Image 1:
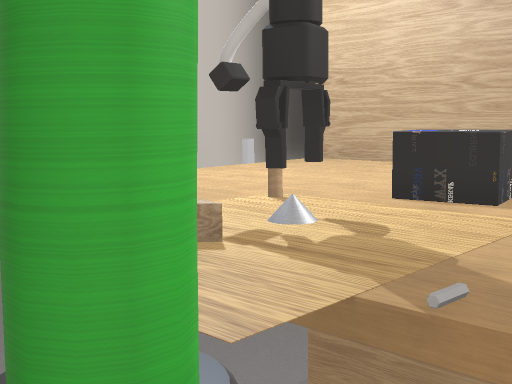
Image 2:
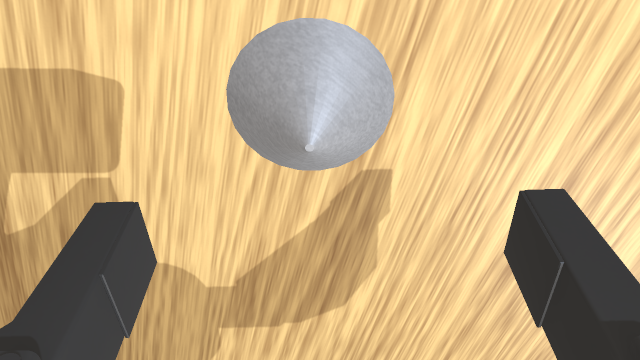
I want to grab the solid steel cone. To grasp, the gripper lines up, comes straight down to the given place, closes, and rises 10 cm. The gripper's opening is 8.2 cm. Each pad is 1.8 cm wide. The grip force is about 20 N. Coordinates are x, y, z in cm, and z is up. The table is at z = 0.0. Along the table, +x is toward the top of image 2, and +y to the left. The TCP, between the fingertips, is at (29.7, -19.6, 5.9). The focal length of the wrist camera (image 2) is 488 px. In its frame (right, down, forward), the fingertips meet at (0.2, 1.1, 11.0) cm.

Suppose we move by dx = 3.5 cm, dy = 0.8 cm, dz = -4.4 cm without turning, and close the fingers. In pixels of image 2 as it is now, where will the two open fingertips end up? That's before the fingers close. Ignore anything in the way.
(138, 18) and (456, 7)

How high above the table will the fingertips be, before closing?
1.6 cm

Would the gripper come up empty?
Yes.

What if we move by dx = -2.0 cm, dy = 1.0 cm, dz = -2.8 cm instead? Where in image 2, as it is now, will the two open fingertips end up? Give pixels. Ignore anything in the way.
(155, 221) and (431, 213)

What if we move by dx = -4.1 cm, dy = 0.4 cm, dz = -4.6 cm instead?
(198, 231) and (431, 225)

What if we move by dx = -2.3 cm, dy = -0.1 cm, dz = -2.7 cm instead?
(193, 229) and (468, 221)

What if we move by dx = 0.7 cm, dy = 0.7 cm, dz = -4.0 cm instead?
(157, 120) and (445, 111)

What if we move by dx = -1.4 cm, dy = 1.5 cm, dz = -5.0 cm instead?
(153, 162) and (404, 154)

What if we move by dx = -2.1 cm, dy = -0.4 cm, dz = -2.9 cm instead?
(201, 220) and (476, 212)
